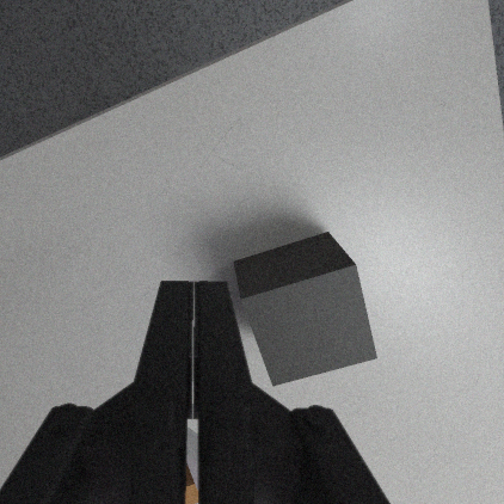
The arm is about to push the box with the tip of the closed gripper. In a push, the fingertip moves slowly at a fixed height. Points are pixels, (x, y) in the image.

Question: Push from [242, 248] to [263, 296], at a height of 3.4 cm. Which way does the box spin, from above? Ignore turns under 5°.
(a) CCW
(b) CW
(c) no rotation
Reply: a
